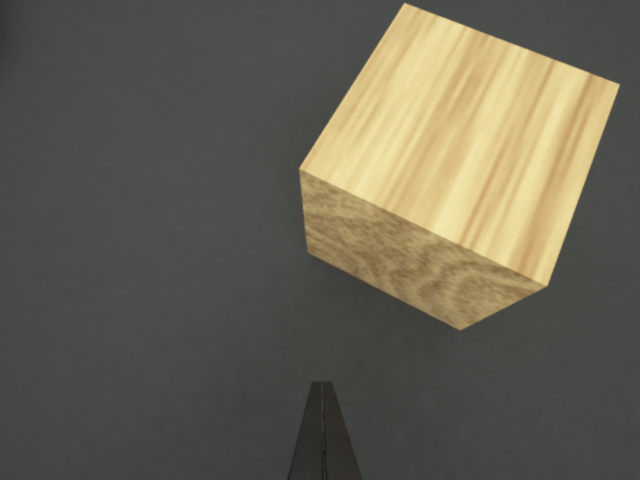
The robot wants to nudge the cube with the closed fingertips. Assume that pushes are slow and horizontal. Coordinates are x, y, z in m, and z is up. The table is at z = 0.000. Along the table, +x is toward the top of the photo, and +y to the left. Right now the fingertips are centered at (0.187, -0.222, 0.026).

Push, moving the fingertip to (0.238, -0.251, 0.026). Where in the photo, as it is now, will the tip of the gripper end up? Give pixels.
(421, 206)

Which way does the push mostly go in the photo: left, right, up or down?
up

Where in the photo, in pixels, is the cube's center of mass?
(435, 183)

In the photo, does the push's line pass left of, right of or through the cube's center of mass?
Through it

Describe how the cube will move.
It slides along with almost no turn.

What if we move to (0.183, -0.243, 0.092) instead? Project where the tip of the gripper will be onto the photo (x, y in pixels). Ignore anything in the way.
(539, 428)
